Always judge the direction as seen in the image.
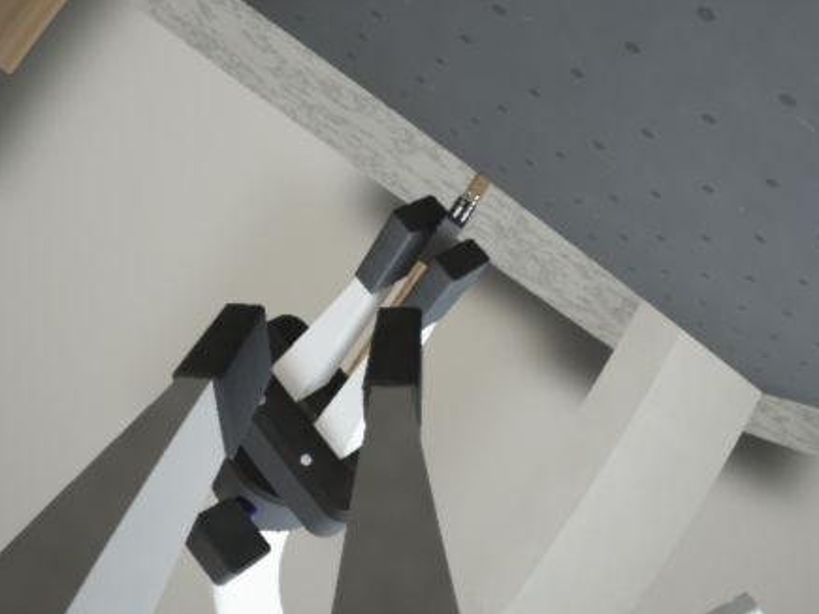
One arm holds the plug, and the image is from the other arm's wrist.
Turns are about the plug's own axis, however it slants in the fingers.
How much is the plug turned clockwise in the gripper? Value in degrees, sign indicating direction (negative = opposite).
-22
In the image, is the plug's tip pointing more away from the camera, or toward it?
Toward
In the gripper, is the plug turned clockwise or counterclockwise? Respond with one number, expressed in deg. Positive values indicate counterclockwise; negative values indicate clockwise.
+22
